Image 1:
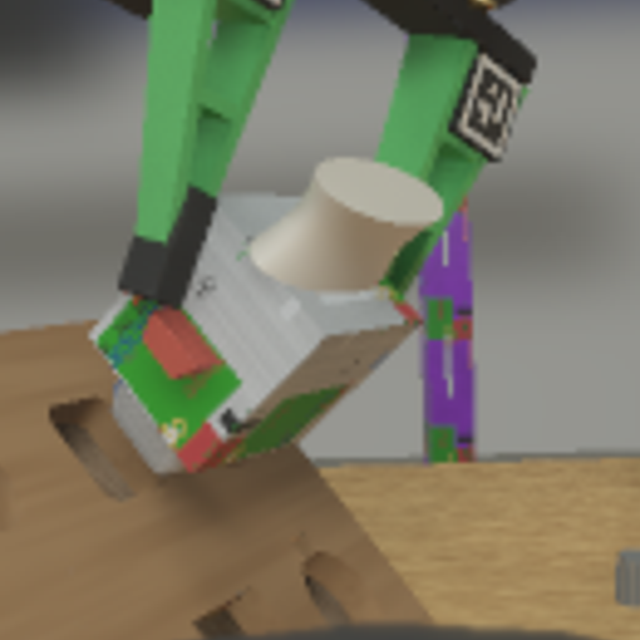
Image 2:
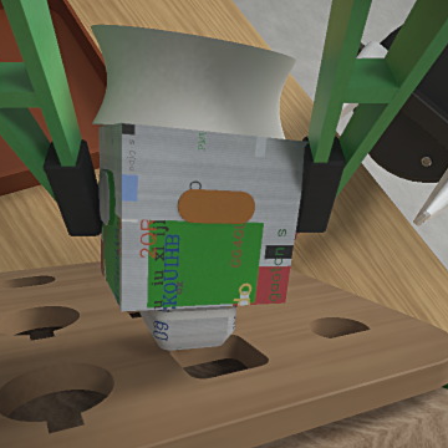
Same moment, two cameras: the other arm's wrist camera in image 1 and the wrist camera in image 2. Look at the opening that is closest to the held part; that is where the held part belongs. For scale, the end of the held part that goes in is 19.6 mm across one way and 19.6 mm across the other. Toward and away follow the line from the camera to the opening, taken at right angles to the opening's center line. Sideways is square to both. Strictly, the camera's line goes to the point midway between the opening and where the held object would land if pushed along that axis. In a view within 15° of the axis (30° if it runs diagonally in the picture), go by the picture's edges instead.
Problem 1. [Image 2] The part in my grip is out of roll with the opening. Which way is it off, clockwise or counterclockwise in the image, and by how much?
Clockwise, by 4°.
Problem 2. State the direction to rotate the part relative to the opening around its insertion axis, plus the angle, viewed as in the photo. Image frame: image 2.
counterclockwise, 4°
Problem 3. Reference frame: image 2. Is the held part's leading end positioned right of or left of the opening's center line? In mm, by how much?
7.9 mm left
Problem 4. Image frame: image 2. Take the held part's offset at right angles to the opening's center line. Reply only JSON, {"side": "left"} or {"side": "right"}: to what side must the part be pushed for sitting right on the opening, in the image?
{"side": "right"}
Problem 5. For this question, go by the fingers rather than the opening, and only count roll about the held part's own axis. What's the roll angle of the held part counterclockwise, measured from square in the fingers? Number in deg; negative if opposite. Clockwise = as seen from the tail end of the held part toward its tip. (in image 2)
+20
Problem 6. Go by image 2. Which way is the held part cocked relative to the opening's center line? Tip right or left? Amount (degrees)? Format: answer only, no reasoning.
5° left
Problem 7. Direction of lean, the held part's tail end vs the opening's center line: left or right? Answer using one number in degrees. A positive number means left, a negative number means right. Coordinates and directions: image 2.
-5
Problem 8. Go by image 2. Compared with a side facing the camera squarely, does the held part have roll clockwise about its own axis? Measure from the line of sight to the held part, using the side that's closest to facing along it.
No
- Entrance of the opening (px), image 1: (107, 447)
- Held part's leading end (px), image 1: (157, 435)
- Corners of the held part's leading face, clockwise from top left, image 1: (106, 407), (157, 397), (207, 462), (157, 476)
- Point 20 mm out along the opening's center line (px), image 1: (181, 375)
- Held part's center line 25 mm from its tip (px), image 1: (243, 344)
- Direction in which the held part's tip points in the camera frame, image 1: [-0.54, 0.64, 0.55]
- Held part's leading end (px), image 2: (184, 335)
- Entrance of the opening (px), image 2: (217, 354)
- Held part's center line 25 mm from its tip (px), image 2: (190, 233)
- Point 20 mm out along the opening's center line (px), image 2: (216, 277)
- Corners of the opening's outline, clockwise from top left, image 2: (163, 346), (234, 332), (275, 362), (194, 381)
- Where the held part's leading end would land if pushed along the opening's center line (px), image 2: (185, 355)
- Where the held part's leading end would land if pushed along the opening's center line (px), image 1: (138, 454)
